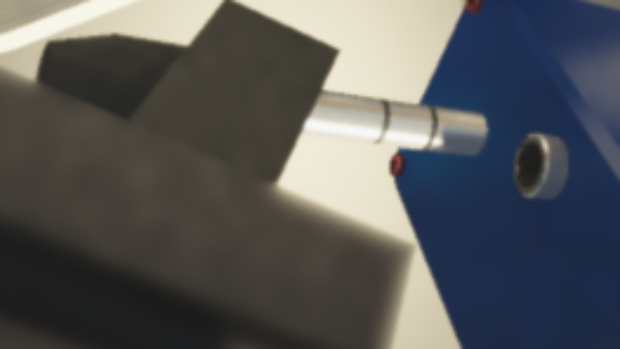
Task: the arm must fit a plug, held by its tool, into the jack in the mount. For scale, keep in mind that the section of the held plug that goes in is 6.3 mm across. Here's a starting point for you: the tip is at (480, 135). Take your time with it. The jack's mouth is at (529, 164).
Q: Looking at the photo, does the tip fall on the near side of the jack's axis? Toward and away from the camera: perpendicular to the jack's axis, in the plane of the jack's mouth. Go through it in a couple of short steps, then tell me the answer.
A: Tip at (480, 135), jack at (529, 164)
Gap along the axis ≈ 6.1 mm
Pushed straight in, it lands at (514, 140)
Its miss has a component of 18.3 px to the far side
Scale that way ≈ 3.5 px/mm
Offset = 18.3 / 3.5 = 5.2 mm
Answer: no
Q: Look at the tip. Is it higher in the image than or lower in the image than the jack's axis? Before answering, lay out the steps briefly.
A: Tip at (480, 135), jack at (529, 164)
Gap along the axis ≈ 6.1 mm
Pushed straight in, it lands at (514, 140)
Its miss has a component of 21.9 px toward the top of the picture
Scale that way ≈ 6.71 px/mm
Offset = 21.9 / 6.71 = 3.3 mm
Answer: higher
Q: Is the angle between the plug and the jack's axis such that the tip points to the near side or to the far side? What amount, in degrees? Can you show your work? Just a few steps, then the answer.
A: Tip at (480, 135)
50 mm back along its center line: (129, 85)
If it were straight, that would be at (127, 80)
The difference has a component of 2.2 px to the near side
At about 1.69 px/mm, that's 2.2 / 1.69 = 1.3 mm
Its rear end leans asin(1.3 / 50) = 1° that way, so its tip points to the far side
Answer: 1° to the far side
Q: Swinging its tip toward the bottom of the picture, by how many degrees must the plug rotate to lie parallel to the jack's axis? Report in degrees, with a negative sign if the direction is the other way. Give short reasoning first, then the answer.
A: Tip at (480, 135)
50 mm back along its center line: (129, 85)
If it were straight, that would be at (127, 80)
The difference has a component of 5.3 px toward the bottom of the picture
At about 8.29 px/mm, that's 5.3 / 8.29 = 0.6 mm
Its rear end leans asin(0.6 / 50) = 1° that way, so its tip points toward the top of the picture
Answer: 1
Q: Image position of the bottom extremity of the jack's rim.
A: (525, 187)
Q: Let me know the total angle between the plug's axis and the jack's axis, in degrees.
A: 2
